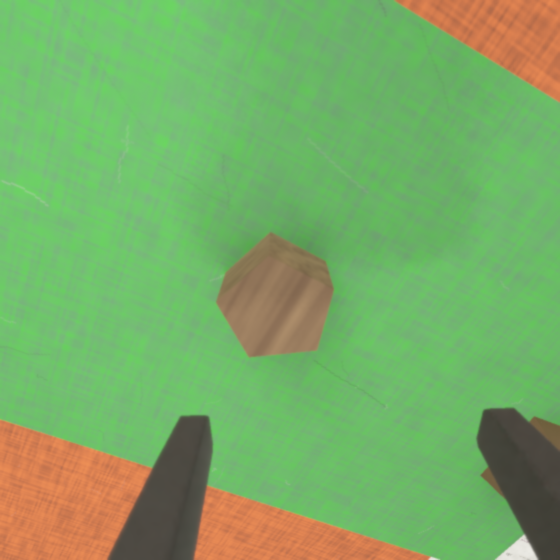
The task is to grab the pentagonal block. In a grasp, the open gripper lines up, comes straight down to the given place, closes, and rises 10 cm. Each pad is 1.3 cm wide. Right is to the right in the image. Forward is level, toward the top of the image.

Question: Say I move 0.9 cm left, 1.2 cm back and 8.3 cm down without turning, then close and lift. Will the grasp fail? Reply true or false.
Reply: false

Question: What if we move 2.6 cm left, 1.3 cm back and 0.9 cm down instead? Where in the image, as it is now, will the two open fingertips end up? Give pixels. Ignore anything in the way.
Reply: [128, 440] and [363, 435]

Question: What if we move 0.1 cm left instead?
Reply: [206, 431] and [474, 424]

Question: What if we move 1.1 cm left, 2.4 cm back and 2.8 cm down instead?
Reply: [197, 420] and [392, 416]

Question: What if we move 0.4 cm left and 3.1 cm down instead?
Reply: [214, 357] and [422, 352]

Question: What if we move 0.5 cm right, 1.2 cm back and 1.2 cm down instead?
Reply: [237, 429] and [468, 424]

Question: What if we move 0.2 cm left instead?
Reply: [202, 430] and [470, 424]
